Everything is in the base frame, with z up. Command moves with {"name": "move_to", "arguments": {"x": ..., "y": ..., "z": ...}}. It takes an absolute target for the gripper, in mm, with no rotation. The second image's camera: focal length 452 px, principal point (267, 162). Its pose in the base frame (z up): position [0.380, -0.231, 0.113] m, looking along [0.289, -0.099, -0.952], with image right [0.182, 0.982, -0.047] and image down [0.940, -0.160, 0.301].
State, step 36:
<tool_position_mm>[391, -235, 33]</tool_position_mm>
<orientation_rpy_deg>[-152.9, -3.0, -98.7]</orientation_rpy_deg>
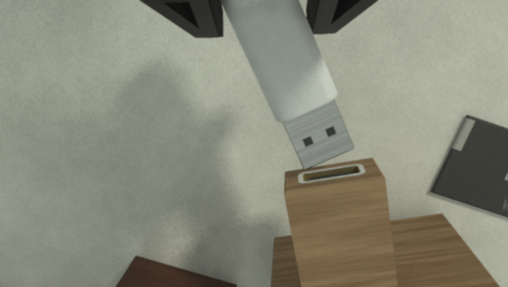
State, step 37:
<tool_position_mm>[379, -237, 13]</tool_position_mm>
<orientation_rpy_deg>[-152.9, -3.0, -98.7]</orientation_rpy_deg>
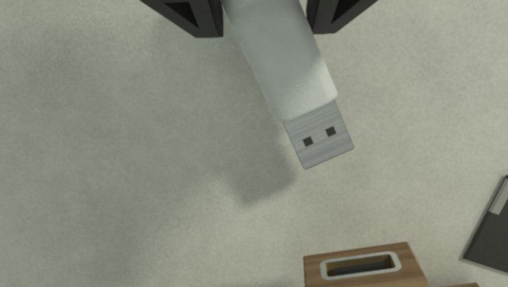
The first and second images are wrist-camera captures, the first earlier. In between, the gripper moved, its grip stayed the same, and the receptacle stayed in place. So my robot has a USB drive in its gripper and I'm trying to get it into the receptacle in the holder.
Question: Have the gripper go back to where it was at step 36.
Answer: {"name": "move_to", "arguments": {"x": 391, "y": -235, "z": 33}}
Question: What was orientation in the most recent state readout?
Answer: [-152.9, -3.0, -98.7]
